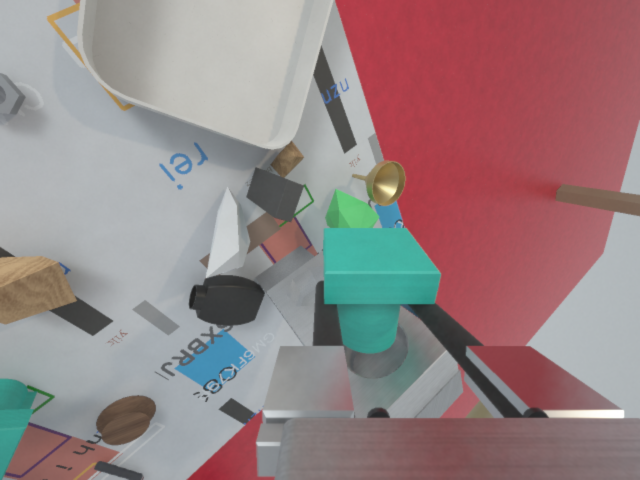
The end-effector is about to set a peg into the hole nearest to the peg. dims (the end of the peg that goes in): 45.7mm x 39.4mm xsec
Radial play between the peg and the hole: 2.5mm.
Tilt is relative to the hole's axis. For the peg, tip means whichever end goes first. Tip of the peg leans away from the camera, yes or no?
No

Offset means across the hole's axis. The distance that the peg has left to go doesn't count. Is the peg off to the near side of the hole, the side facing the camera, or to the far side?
far

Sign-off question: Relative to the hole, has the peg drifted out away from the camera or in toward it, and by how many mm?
Out away from the camera, 4 mm

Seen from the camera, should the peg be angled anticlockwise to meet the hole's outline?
Yes

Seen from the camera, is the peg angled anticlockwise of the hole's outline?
No

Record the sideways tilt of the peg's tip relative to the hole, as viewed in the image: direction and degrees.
Left, 22°

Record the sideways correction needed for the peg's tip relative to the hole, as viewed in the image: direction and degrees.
Right, 22°

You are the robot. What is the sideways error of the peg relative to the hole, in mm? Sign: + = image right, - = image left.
-1 mm

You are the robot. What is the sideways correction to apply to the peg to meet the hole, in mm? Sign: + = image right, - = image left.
+1 mm

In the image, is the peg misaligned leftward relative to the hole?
Yes
